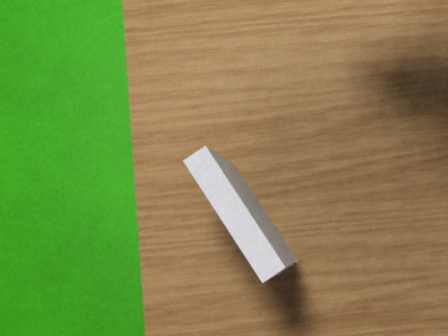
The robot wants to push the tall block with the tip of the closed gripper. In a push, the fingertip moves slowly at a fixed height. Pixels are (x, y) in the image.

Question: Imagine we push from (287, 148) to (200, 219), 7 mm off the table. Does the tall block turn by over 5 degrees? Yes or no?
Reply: Yes
